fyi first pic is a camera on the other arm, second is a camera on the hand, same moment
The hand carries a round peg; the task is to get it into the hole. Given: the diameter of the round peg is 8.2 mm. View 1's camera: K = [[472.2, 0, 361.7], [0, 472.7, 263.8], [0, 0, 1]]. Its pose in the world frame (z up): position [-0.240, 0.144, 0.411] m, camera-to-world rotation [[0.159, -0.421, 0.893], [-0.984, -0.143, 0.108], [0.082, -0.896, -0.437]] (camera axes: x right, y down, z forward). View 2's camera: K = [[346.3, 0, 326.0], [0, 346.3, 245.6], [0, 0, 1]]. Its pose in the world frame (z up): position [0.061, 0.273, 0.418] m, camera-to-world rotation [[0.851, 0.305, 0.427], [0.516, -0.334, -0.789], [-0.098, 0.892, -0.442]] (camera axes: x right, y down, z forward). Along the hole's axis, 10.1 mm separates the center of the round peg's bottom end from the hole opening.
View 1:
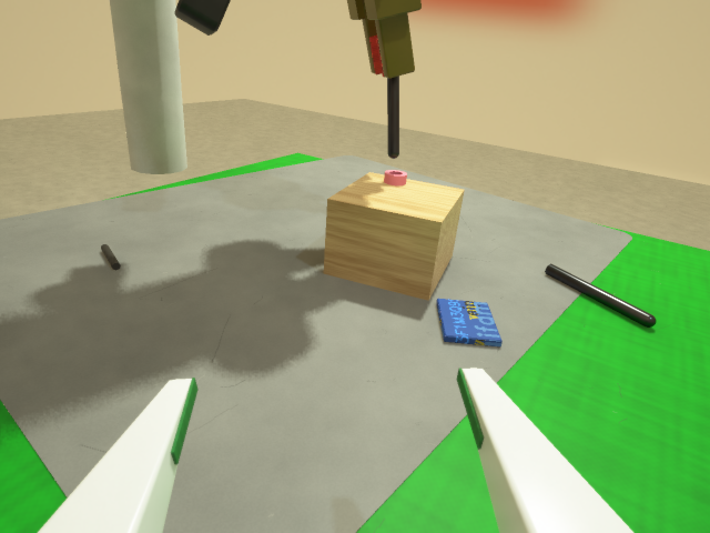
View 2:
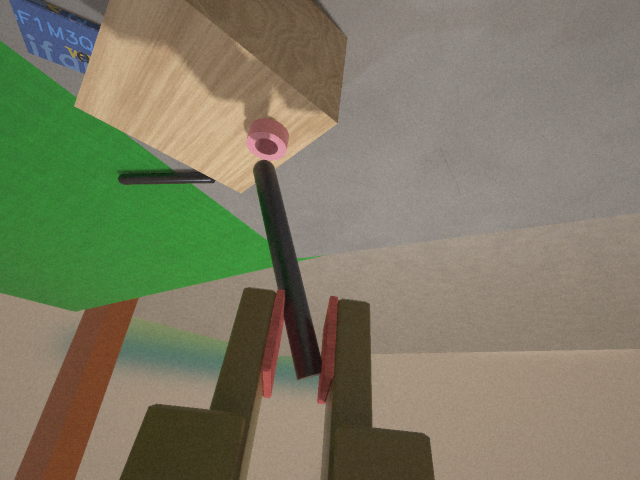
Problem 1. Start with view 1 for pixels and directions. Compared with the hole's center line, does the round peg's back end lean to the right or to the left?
Left

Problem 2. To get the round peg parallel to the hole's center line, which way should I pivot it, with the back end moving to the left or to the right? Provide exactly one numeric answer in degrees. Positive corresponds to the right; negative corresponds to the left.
7

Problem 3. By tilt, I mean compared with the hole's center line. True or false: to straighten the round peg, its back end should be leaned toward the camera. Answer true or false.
true

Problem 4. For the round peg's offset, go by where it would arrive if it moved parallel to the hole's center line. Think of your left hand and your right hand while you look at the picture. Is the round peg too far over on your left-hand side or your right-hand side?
It's too far over on the left-hand side.

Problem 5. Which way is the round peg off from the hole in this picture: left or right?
left

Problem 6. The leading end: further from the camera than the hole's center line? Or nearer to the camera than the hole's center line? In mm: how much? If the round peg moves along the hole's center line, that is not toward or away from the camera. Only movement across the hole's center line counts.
1 mm nearer
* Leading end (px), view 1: (393, 158)
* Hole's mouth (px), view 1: (396, 173)
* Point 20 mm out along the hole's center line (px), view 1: (399, 144)
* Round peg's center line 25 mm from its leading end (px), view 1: (393, 121)
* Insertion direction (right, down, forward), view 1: [-0.08, 0.90, 0.44]
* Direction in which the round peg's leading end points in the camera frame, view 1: [0.01, 0.99, 0.11]
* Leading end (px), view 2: (262, 162)
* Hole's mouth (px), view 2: (266, 146)
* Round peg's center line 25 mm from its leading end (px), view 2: (275, 219)
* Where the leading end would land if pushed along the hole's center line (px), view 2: (267, 142)
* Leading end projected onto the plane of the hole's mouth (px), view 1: (392, 172)
